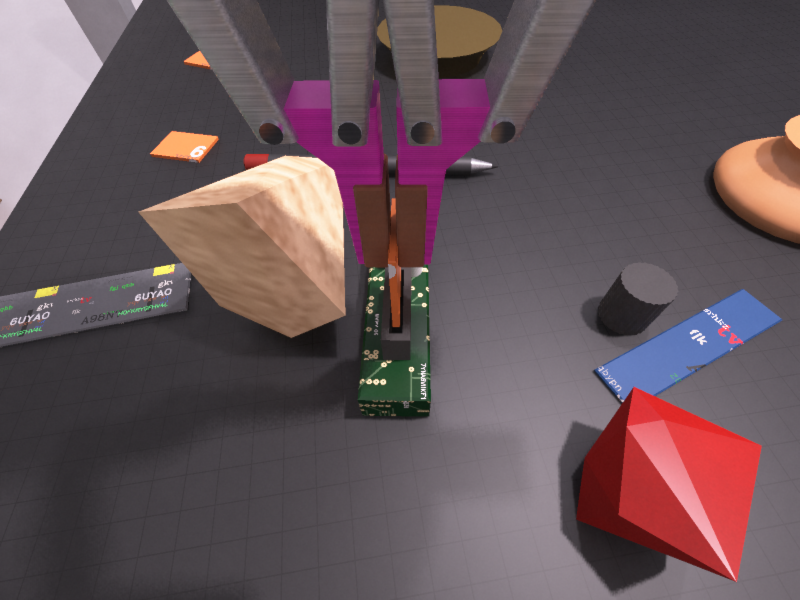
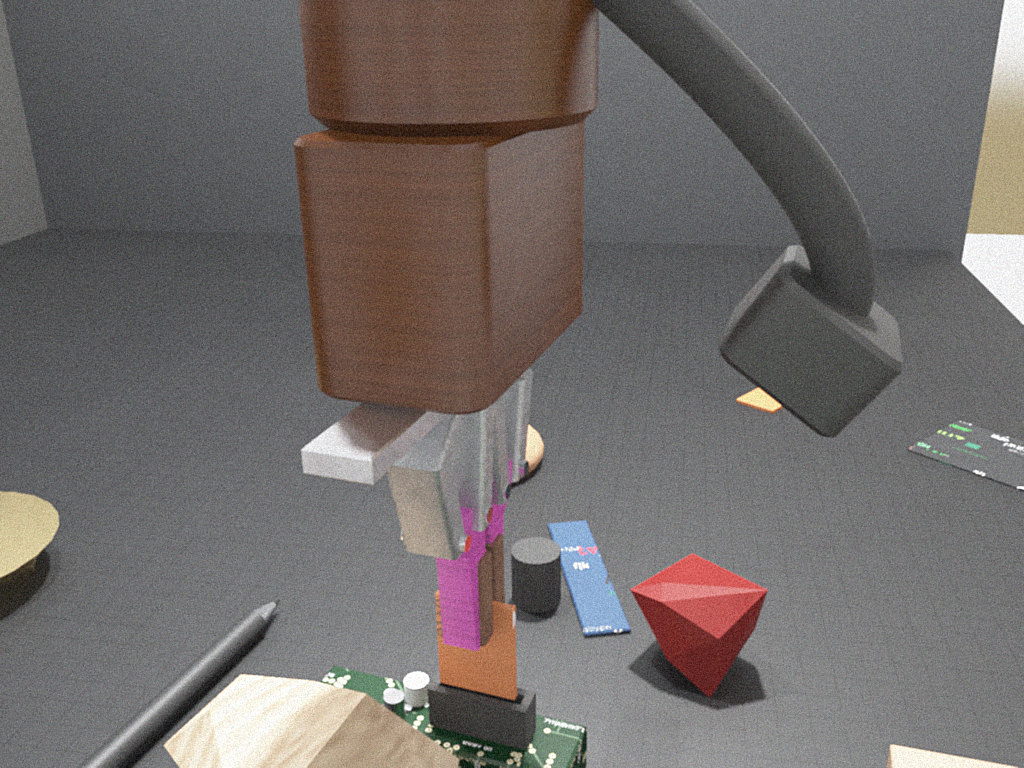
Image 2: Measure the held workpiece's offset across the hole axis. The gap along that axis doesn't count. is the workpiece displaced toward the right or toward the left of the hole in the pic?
toward the left
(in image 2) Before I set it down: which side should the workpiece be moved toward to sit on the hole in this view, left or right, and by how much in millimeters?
Right, 1.0 millimeters
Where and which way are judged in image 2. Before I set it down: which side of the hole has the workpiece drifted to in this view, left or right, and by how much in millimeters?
Left, 1.0 millimeters
